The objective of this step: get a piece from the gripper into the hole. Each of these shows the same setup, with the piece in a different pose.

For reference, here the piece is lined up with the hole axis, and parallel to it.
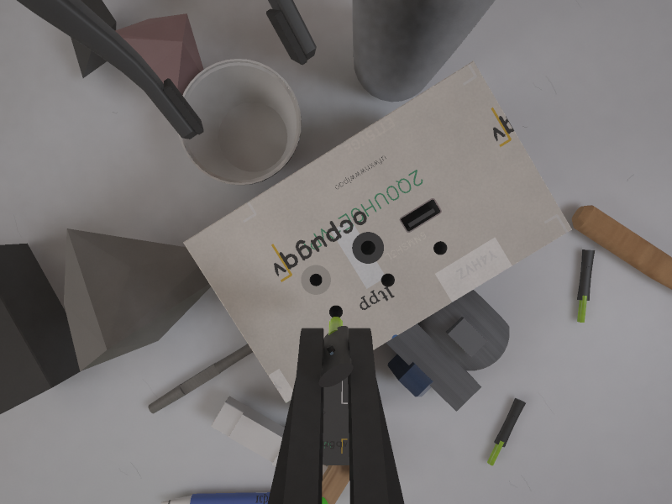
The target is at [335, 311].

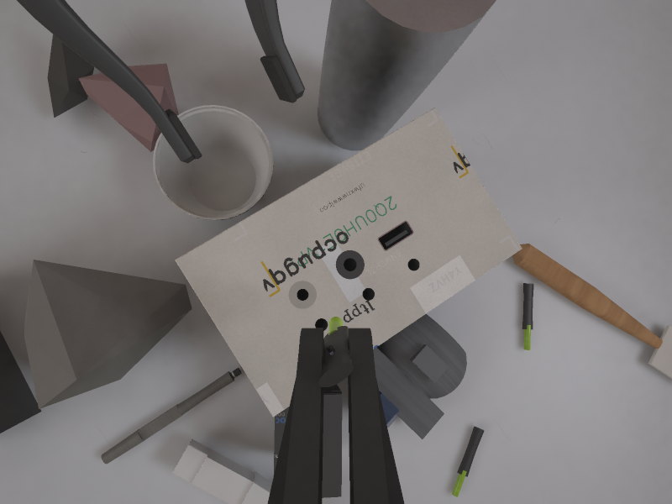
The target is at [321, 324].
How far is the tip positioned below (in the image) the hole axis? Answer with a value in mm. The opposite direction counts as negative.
-2.8

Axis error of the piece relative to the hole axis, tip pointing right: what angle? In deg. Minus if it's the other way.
8
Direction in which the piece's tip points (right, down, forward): [0.00, -0.06, 1.00]

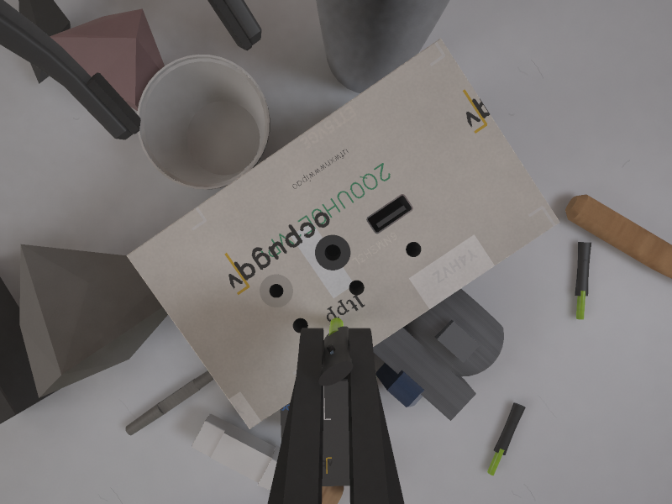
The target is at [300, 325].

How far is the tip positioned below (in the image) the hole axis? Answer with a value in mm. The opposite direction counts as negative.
-0.7

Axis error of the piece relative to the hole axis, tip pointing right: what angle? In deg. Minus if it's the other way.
0
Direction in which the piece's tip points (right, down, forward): [0.01, -0.05, 1.00]

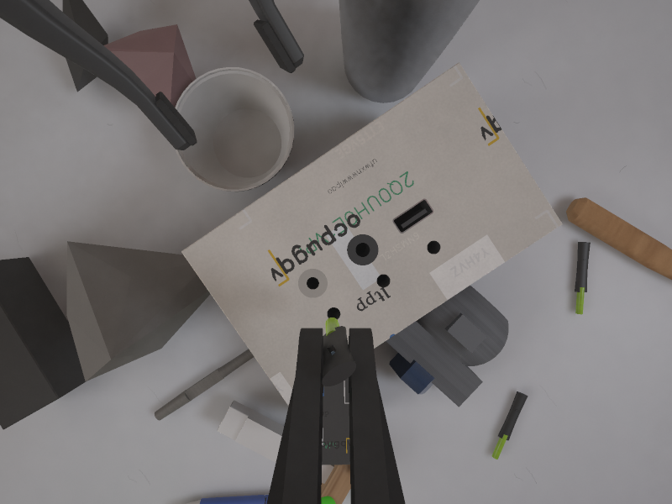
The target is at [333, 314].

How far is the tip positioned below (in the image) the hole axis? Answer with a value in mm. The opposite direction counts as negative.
-1.0

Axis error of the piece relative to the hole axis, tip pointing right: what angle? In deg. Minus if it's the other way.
-2
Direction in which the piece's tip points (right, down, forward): [-0.04, -0.05, 1.00]

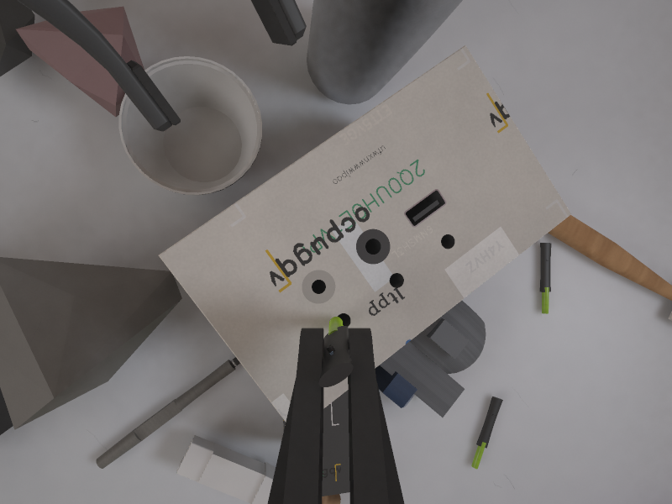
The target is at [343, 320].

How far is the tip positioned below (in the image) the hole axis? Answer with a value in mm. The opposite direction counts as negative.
0.5

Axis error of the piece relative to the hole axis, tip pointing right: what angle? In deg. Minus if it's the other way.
10
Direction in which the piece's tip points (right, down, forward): [0.00, -0.06, 1.00]
